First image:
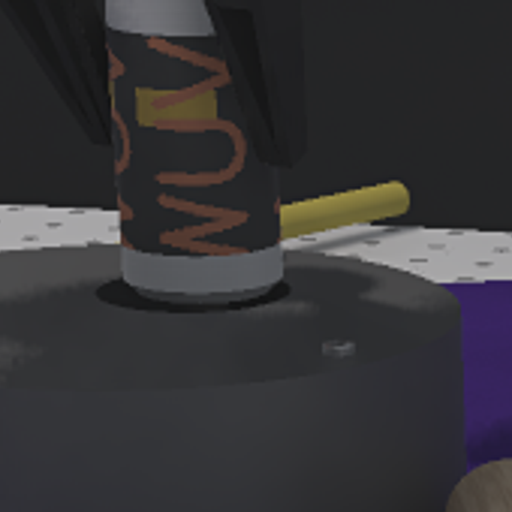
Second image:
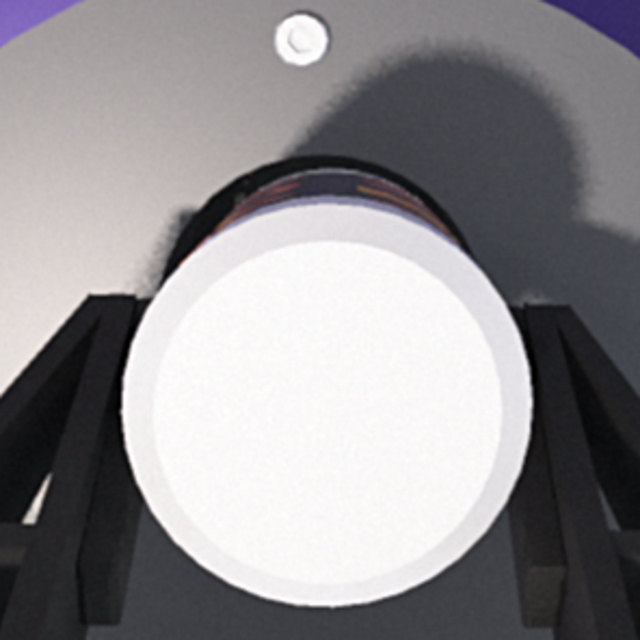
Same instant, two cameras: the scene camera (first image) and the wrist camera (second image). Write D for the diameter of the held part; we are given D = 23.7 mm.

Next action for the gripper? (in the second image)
It's lined up and straight, so push it straight in.
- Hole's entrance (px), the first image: x=193, y=291
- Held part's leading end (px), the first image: x=204, y=288
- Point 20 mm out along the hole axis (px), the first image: x=185, y=157
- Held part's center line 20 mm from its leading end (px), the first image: x=196, y=155
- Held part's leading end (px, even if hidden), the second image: x=332, y=302
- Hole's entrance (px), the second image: x=322, y=318
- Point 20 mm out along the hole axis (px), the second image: x=319, y=355
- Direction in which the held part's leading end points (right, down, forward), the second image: [-0.08, -0.09, 0.99]
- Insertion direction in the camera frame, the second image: [-0.08, -0.09, 0.99]
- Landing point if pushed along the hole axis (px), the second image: x=332, y=302
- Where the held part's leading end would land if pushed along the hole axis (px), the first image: x=204, y=289
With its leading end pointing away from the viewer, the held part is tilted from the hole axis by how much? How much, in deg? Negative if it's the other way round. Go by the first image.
0
